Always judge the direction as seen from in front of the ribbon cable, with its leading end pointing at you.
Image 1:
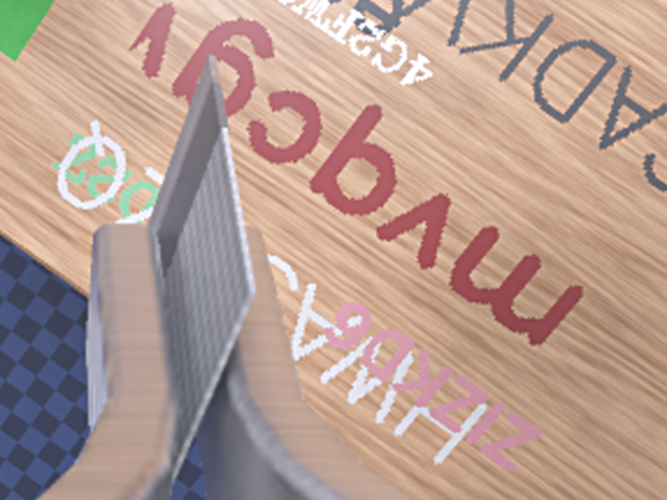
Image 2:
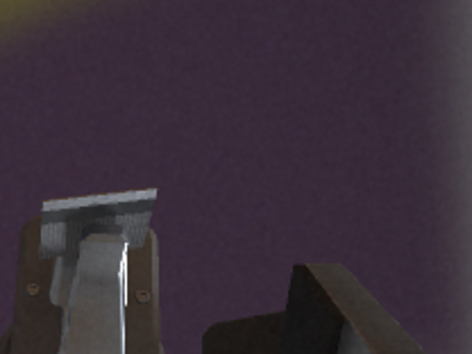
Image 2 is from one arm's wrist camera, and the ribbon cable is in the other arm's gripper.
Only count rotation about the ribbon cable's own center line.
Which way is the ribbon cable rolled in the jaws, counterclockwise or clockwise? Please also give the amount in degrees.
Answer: Counterclockwise, 12°
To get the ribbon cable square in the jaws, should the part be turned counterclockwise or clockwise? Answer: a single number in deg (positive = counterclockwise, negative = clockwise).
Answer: -12
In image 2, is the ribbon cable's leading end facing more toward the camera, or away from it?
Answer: Toward
